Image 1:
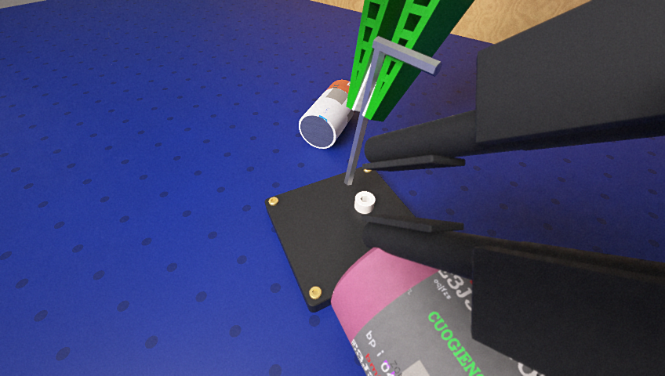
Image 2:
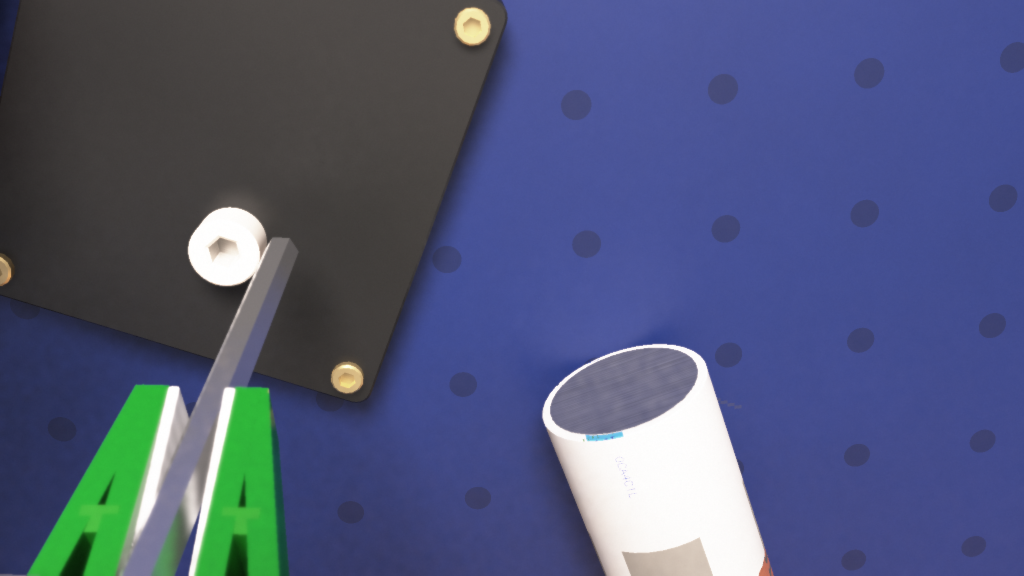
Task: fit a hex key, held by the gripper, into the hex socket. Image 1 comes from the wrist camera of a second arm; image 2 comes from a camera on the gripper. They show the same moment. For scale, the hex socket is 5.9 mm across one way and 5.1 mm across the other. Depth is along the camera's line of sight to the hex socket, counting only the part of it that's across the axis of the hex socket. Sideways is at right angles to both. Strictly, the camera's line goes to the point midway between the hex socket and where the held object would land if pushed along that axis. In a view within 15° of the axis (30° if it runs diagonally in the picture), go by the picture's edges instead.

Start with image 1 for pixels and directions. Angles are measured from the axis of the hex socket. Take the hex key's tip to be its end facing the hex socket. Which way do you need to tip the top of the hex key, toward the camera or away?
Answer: toward
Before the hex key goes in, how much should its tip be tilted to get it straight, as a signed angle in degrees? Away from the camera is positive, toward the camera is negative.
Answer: +5°
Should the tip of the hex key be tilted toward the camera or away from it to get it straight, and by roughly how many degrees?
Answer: Away from the camera, 5°
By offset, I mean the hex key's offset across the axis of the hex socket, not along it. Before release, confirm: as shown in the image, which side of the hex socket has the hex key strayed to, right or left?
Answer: Left
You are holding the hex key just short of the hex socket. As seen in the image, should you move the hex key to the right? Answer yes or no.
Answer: Yes
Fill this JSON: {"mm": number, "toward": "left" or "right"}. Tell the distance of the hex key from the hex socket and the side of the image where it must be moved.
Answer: {"mm": 11.7, "toward": "right"}
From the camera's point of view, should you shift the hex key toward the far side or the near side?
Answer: The near side
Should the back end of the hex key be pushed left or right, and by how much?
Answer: Left, 6°
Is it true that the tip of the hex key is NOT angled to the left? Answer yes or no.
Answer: no
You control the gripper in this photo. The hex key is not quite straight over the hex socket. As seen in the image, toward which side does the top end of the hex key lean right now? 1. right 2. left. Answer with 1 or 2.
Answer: 1
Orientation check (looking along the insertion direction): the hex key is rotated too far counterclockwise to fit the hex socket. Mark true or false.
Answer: True
